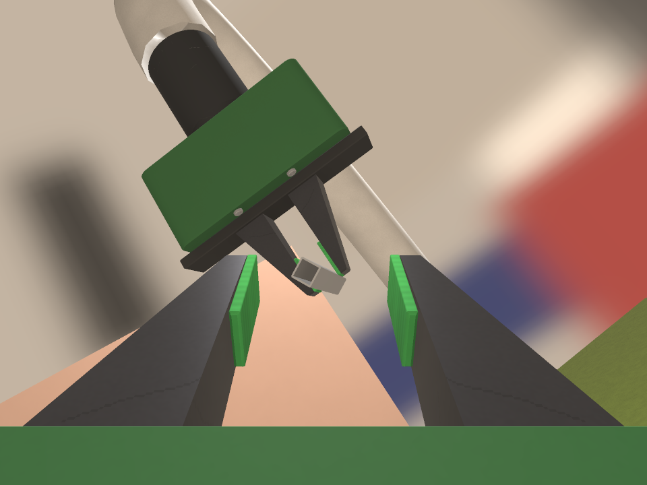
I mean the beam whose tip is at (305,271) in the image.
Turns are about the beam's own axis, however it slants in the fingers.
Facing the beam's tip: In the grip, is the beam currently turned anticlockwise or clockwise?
Anticlockwise

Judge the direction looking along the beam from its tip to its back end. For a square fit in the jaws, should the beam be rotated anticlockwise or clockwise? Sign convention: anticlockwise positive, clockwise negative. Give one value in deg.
-27
